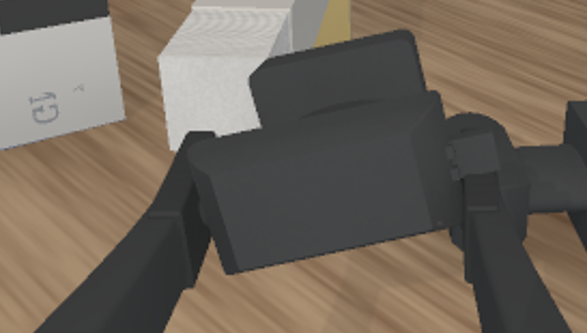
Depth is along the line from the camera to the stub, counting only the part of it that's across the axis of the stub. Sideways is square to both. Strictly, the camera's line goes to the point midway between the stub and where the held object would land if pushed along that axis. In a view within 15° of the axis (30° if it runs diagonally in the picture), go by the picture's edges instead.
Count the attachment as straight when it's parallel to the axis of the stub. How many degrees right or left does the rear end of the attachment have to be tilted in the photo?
4° right.
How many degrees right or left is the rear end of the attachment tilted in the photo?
4° left.
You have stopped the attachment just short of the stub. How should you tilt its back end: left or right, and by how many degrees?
Right, 4°
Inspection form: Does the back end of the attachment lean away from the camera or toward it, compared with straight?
The back end leans 11° toward the camera.
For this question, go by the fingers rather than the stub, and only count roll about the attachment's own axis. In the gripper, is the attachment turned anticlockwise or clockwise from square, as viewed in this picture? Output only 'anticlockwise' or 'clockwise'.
anticlockwise
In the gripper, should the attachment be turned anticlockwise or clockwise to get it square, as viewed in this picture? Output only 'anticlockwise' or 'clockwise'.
clockwise
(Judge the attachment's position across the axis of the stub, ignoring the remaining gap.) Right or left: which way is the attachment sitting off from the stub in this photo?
right
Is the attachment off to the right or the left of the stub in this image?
The right
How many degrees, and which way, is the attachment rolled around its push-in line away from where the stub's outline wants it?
14° counterclockwise.
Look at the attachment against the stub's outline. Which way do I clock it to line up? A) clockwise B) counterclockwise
A
